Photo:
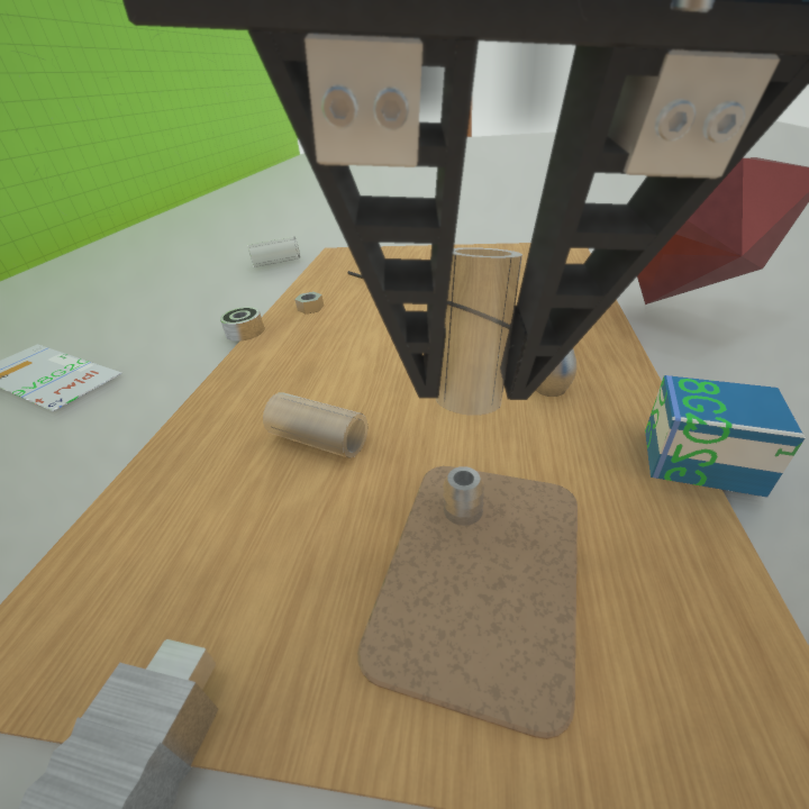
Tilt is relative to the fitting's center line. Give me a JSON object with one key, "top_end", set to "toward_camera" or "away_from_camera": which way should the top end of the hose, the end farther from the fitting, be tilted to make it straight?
{"top_end": "toward_camera"}
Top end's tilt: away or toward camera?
away
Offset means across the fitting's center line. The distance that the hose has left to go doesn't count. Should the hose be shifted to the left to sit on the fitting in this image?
Yes
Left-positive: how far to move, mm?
0.9 mm
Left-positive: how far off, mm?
-0.9 mm
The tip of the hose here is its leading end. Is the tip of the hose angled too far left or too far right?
Too far left
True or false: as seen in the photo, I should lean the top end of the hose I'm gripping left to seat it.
True
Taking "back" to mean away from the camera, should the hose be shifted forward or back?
forward
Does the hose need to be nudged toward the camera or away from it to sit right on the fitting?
Toward it
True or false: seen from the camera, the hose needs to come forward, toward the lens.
True
